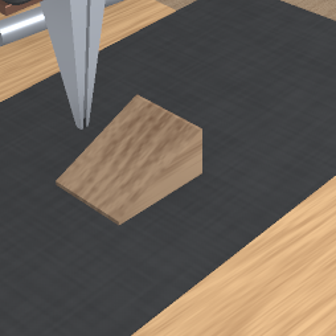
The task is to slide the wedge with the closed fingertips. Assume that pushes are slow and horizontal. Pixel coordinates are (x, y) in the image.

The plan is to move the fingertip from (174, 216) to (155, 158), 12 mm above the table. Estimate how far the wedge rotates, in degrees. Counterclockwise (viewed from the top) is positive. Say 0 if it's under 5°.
12
